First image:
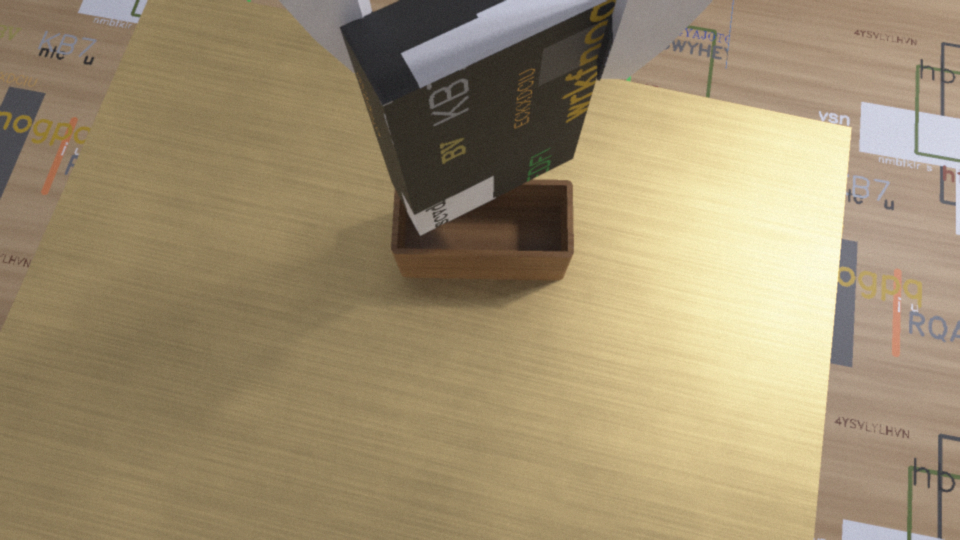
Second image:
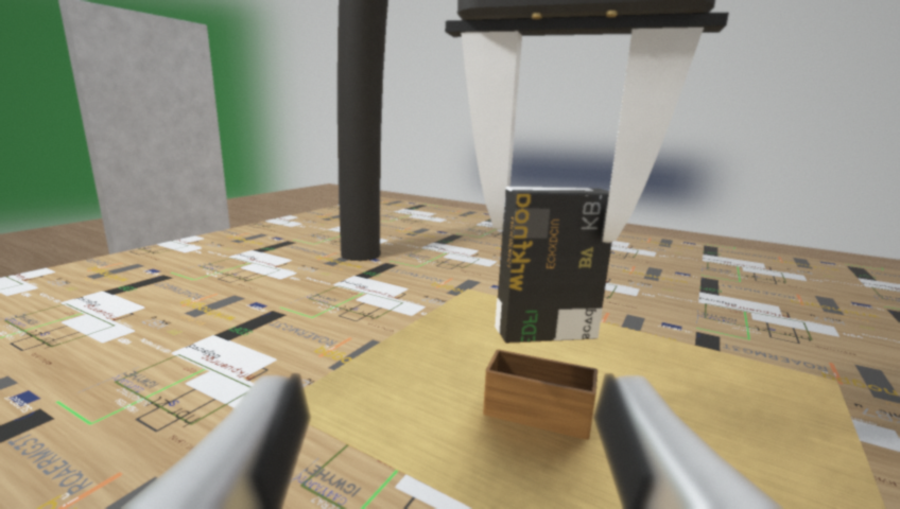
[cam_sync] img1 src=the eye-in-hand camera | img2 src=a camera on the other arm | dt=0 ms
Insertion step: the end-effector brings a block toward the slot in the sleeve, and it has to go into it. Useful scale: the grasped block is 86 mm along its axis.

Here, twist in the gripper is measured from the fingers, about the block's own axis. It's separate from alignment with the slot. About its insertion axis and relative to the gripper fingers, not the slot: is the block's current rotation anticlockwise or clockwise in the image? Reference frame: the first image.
anticlockwise
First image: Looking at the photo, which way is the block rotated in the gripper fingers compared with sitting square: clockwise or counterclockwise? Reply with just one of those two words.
counterclockwise
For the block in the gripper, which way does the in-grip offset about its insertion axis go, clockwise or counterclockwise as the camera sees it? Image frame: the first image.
counterclockwise
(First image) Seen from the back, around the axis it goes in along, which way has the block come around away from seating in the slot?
Counterclockwise
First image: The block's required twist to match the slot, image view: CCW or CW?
CW
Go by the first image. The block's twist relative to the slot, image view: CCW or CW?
CCW
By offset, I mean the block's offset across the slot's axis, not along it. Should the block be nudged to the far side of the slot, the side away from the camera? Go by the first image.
No
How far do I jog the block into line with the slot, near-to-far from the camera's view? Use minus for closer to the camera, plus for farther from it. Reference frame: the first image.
-5.4 mm
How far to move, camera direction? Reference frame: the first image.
5.4 mm toward the camera.
